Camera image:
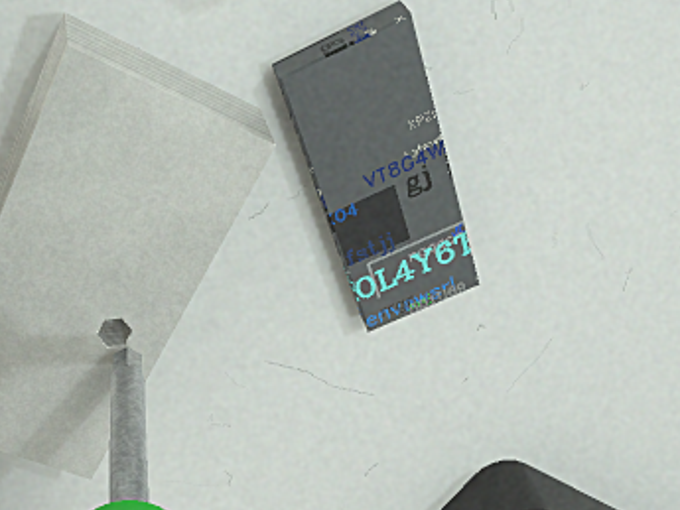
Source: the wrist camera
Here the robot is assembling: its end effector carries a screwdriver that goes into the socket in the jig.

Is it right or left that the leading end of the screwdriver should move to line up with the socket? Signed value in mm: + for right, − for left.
-2
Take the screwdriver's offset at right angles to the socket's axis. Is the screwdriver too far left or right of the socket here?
right
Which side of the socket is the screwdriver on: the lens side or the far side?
the far side
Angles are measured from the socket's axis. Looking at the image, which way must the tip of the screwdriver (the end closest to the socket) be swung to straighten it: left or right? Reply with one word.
left
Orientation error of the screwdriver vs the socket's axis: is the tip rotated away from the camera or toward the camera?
Away
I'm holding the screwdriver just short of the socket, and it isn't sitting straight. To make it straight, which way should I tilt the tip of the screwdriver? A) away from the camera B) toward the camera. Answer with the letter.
B
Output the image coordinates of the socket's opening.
(114, 333)
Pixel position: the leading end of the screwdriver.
(127, 360)
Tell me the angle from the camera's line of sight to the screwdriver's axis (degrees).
26.9°
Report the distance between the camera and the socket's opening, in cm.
27.3 cm
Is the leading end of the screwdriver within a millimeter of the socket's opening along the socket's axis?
No
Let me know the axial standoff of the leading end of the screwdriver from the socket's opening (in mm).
6 mm
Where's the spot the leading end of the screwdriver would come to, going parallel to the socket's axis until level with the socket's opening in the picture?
(125, 347)
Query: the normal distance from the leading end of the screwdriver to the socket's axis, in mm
5 mm
